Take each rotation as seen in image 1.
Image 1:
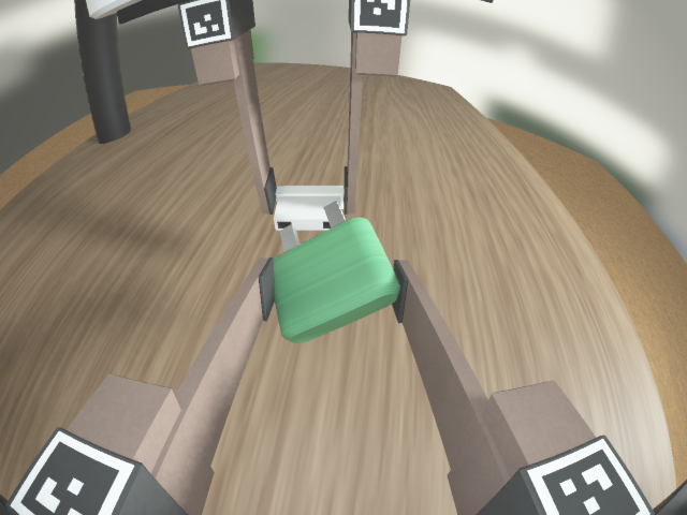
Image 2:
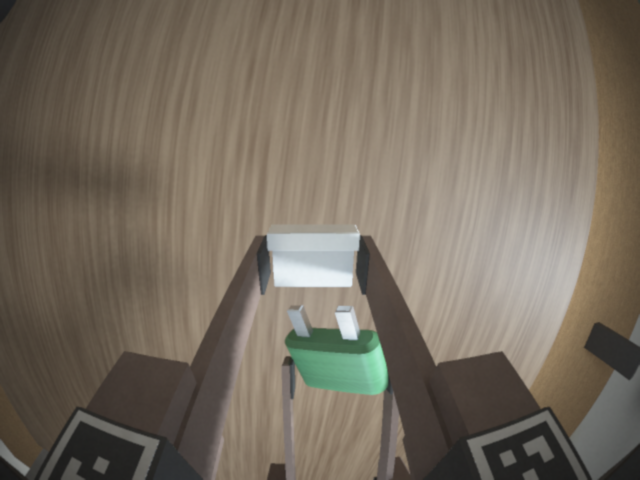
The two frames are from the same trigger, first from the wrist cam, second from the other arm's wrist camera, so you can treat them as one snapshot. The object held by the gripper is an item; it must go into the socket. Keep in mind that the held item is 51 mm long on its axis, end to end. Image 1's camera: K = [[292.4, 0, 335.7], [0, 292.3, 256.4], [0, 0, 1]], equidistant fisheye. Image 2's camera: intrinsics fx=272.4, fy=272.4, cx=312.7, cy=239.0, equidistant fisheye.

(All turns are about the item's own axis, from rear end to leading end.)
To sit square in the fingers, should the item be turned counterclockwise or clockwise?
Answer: Clockwise
